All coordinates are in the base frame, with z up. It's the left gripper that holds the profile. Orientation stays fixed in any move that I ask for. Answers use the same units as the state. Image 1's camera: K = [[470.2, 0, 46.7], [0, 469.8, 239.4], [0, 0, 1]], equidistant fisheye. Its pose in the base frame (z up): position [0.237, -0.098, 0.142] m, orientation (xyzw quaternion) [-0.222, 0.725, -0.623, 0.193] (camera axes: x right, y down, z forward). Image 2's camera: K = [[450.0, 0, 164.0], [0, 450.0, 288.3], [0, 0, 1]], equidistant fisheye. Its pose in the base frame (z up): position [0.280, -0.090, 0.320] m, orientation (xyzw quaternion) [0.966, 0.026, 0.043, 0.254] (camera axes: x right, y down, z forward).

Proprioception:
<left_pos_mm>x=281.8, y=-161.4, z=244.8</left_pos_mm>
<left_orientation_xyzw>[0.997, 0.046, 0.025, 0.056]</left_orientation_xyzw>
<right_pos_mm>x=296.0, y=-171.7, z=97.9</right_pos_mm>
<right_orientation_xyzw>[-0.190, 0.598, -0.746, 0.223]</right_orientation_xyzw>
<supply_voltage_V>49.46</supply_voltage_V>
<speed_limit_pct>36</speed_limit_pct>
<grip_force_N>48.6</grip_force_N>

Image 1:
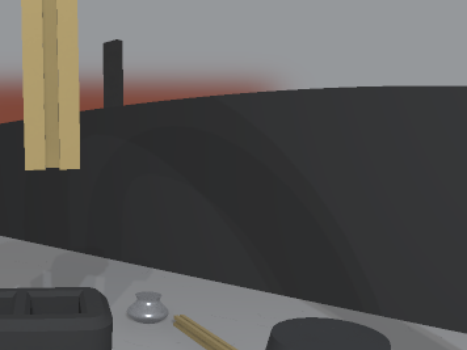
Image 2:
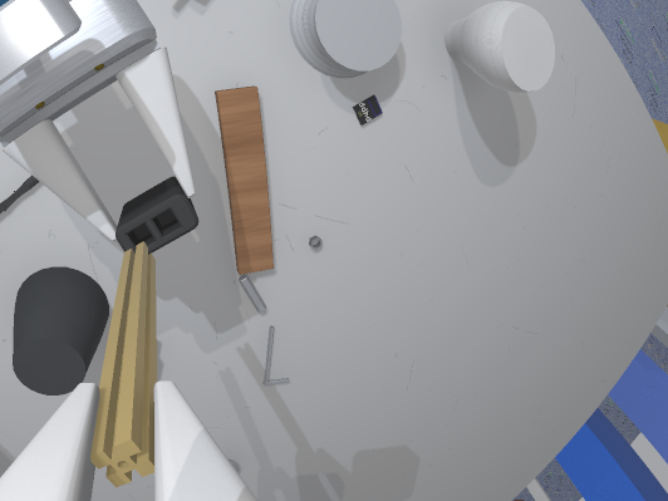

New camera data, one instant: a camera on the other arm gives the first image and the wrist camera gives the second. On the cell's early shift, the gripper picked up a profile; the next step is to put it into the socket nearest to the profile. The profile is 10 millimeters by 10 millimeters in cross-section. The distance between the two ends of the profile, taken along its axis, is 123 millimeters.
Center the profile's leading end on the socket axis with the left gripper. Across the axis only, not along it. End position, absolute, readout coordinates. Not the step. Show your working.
Now at x=281.8, y=-161.4, z=244.8
Move by x=-0.1, y=-0.1, z=0.0
x: 281.8 - 0.1 = 281.7
y: -161.4 - 0.1 = -161.5
z: 244.8 + 0.0 = 244.8
Final answer: x=281.7, y=-161.5, z=244.8

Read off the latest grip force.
48.6 N
